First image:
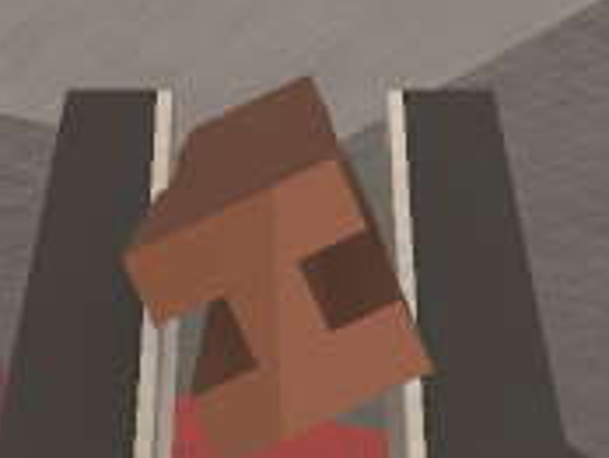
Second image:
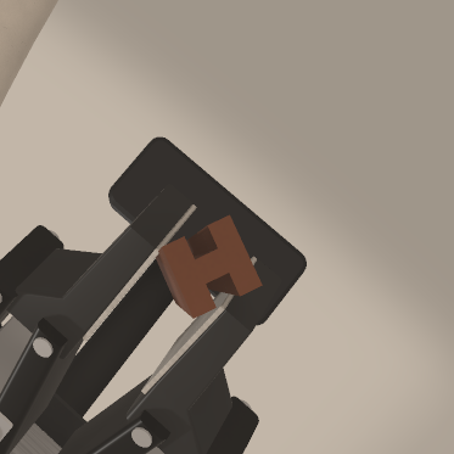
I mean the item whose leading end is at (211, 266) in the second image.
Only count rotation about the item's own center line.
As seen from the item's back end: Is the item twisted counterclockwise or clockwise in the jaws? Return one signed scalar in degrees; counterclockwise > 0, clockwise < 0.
25
